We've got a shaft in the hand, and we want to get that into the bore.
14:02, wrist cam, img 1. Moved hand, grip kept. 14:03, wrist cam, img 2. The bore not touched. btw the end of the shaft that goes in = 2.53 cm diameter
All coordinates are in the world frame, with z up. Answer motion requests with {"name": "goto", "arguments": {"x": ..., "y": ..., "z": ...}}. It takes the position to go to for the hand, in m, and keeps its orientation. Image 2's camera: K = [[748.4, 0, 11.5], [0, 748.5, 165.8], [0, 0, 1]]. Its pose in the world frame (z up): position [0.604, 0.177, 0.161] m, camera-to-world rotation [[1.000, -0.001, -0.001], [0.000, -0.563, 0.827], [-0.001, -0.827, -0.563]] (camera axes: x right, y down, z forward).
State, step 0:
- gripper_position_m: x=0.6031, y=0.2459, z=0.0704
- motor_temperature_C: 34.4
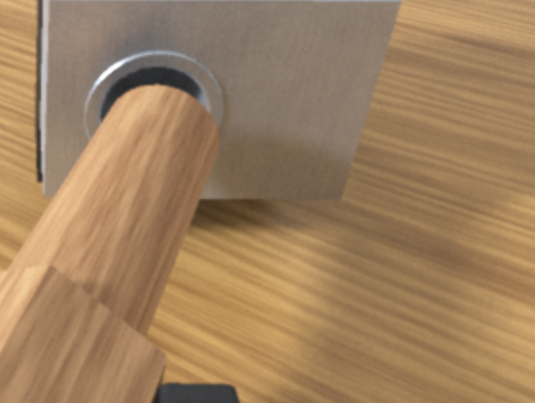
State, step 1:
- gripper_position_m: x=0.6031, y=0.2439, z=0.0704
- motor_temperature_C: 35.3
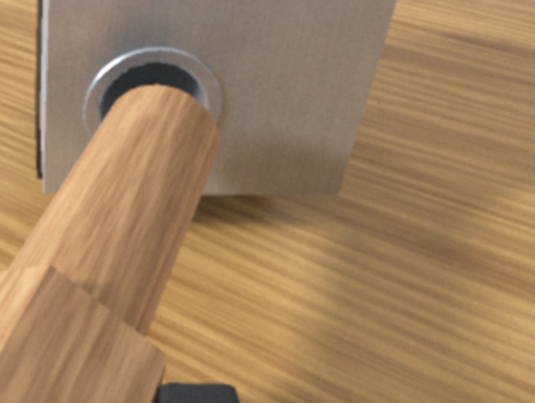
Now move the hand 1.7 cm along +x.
{"name": "goto", "arguments": {"x": 0.6201, "y": 0.2439, "z": 0.0704}}
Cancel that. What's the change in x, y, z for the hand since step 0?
x=0.0000, y=-0.0020, z=0.0000
